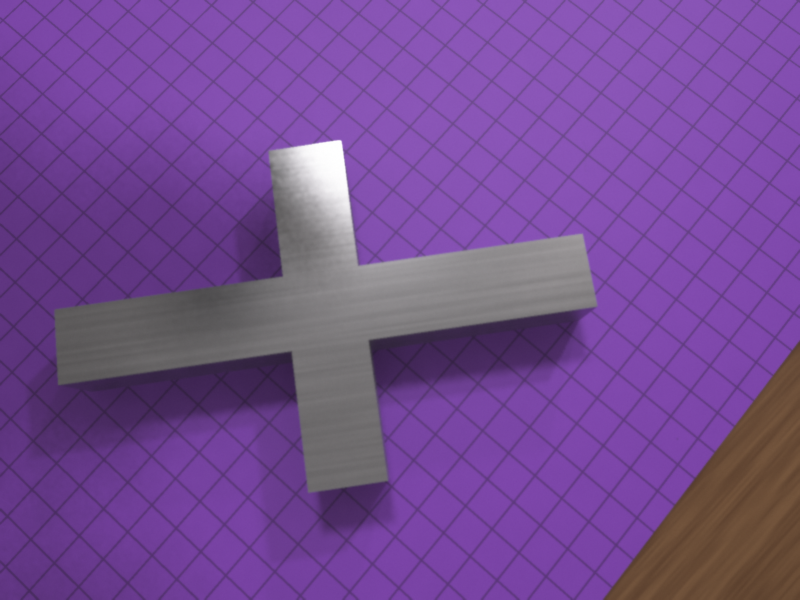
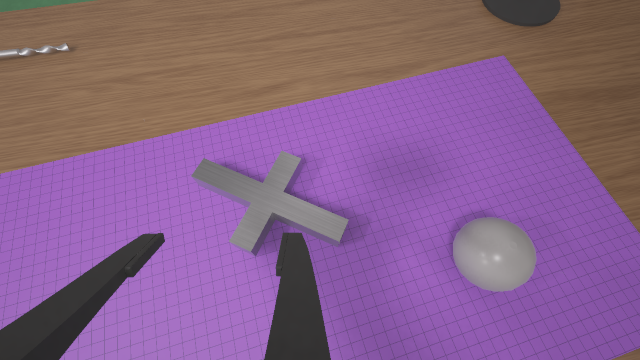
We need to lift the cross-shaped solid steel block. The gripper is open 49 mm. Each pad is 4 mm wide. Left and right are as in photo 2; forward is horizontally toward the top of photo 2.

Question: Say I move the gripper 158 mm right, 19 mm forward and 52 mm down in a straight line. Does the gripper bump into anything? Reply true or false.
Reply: false
